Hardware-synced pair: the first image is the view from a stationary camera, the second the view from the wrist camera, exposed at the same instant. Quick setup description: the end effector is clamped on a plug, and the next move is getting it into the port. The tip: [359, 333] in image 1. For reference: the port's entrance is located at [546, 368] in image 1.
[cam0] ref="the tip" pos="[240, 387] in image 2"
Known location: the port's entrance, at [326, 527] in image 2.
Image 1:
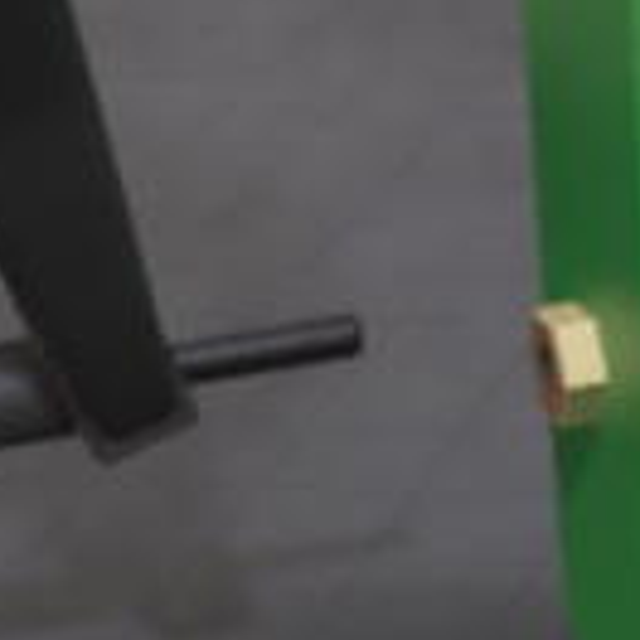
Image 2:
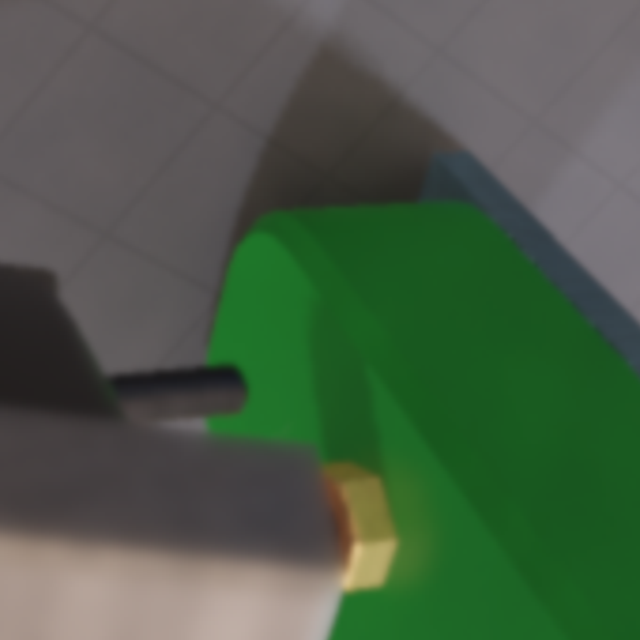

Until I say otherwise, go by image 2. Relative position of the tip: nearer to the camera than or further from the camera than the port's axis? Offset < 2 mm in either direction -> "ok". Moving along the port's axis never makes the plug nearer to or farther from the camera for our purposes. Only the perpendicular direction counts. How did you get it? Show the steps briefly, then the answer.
Image 2: tip at [240, 387], port at [326, 527]
Image 1: tip at [359, 333], port at [546, 368]
Let g be the gap along the axis, d the offset away from image 2's camera, and s the offset downward in image 2
s ≈ -11.8 mm
In image 2 it looks 4.6 mm out along the axis: 0.88 g + 0.47 d + 0.02 s = 4.6
In image 1 it looks -5.8 mm across the axis (down is positive): 0.89 d - 0.45 s = -5.8
Solving: g = 12.2 mm, d = -12.5 mm
Final answer: Nearer
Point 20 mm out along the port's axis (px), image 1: [319, 406]
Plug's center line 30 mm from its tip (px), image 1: [24, 391]
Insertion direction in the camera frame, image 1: [0.94, -0.15, 0.29]
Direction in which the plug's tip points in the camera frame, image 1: [0.94, -0.16, 0.29]
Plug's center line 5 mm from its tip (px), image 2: [183, 393]
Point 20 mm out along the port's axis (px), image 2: [114, 556]
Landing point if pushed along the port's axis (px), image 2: [372, 374]
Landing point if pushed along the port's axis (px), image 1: [490, 312]
